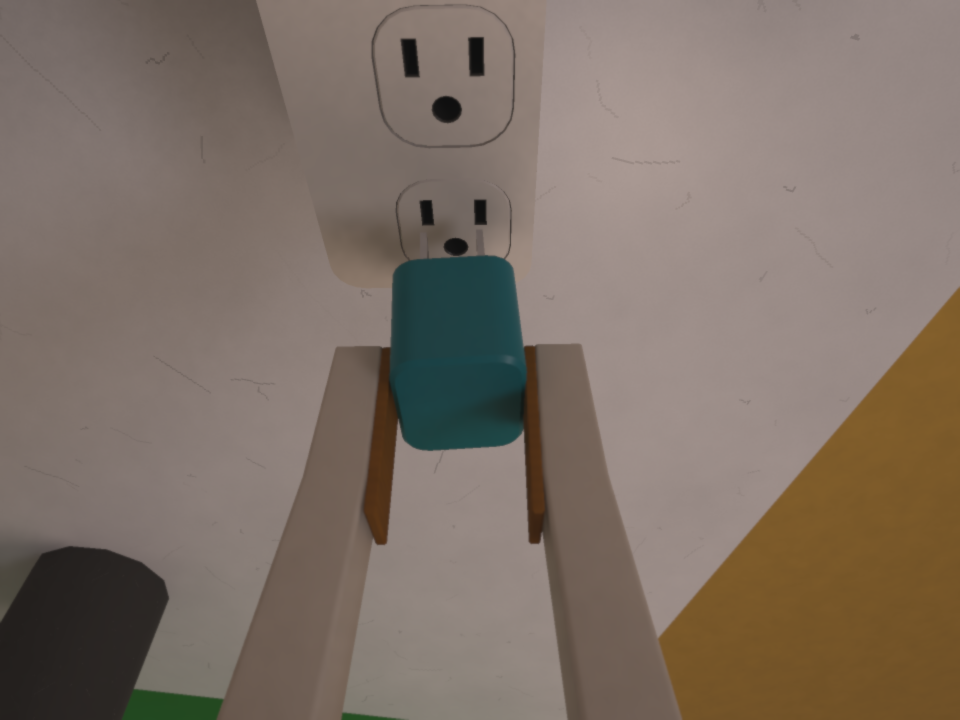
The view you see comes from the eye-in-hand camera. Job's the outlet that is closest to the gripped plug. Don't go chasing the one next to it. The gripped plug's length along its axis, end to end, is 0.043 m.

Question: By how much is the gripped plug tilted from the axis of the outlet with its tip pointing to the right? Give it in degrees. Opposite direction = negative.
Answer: -4

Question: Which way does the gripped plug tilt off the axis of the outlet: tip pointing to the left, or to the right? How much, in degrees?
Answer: Left, 4°

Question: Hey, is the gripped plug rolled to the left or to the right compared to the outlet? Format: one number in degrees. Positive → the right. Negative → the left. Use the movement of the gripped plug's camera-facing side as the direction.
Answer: 0

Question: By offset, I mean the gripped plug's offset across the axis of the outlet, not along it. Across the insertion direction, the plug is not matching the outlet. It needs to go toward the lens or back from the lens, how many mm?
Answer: Toward the lens, 1.0 mm.

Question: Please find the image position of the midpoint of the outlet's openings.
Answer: (454, 229)

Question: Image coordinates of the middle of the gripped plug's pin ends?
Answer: (453, 256)

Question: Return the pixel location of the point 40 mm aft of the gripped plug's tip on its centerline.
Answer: (460, 396)

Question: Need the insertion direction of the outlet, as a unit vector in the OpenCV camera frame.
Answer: [0.00, -0.80, 0.61]

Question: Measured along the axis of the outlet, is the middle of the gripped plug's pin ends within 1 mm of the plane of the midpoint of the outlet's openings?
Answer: No

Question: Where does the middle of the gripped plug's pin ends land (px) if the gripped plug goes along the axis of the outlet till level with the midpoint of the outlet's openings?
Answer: (454, 232)
